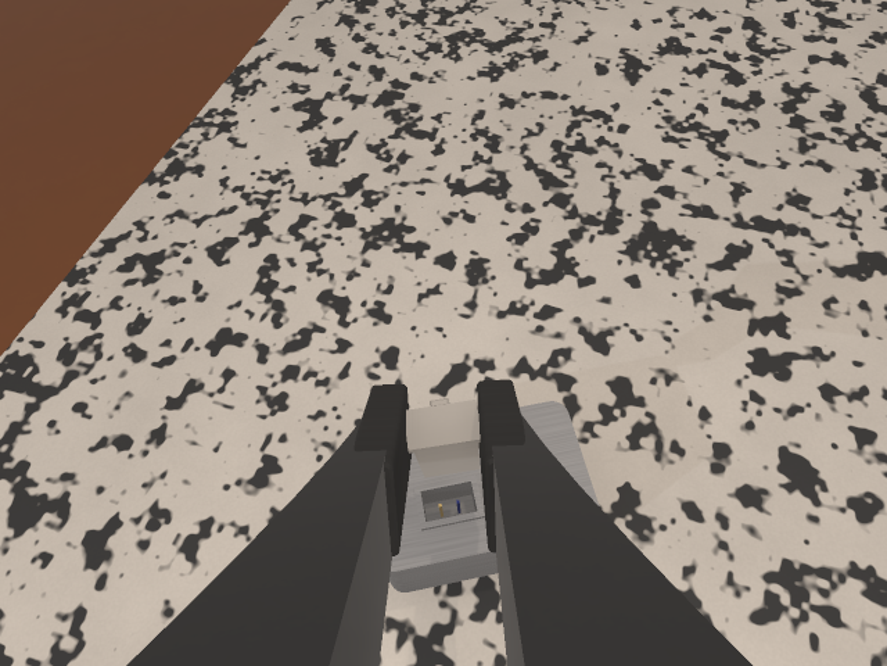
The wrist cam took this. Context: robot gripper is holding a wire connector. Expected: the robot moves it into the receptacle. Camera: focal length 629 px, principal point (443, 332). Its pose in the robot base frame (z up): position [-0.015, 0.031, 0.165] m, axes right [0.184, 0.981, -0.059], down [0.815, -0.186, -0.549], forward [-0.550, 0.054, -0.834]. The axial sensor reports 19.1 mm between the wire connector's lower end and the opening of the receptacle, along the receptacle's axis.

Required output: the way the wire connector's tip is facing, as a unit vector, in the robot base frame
[-0.14, 0.03, -0.99]

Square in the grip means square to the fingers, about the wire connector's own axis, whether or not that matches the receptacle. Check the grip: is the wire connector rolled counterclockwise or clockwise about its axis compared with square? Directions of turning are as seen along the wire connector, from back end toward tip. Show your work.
Across its tip, its midline runs from (422, 462) to (477, 453)
Square in the fingers, that would run from (422, 459) to (477, 456)
So it's rolled about 6° counterclockwise
Answer: Counterclockwise

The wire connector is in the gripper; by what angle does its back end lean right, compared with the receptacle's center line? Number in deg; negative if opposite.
-2

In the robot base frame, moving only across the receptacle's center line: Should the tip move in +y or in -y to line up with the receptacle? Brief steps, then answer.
Move right ≈ -1.6 mm, along [0.05, 1.00, 0.00]
Move away from the camera ≈ -2.6 mm, along [-1.00, 0.05, 0.00]
y: -1.6 × 1.0 + -2.6 × 0.05 = -1.7 mm
Answer: -y

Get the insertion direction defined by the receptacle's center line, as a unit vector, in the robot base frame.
[0.00, 0.00, -1.00]

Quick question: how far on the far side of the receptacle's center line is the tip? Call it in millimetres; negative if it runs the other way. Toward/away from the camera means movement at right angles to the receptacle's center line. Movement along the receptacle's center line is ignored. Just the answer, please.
+2.6

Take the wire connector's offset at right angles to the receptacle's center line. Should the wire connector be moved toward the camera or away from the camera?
toward the camera

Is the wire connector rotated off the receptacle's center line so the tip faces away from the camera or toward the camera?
Away

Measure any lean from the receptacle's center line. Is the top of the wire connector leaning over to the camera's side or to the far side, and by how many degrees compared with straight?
To the camera's side, 8 degrees.

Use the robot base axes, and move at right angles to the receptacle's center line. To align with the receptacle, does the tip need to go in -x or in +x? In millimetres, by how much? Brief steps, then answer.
Move right ≈ -1.6 mm, along [0.05, 1.00, 0.00]
Move away from the camera ≈ -2.6 mm, along [-1.00, 0.05, 0.00]
x: -1.6 × 0.05 + -2.6 × -1.0 = 2.5 mm
Answer: +x, 2.5 mm

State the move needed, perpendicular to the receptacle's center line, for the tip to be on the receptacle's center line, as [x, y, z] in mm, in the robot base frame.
[2.5, -1.8, 0.0]
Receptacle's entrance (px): (448, 501)
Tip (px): (450, 457)
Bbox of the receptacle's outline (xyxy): [420, 481, 477, 522]
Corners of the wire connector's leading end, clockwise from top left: (420, 446), (474, 437), (480, 469), (425, 478)
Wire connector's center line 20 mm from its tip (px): (443, 430)
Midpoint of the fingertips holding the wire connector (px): (443, 419)
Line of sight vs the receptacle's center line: 19°
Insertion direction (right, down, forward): [0.06, 0.55, 0.83]
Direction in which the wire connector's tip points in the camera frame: [0.07, 0.43, 0.90]
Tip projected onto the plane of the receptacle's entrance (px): (454, 489)
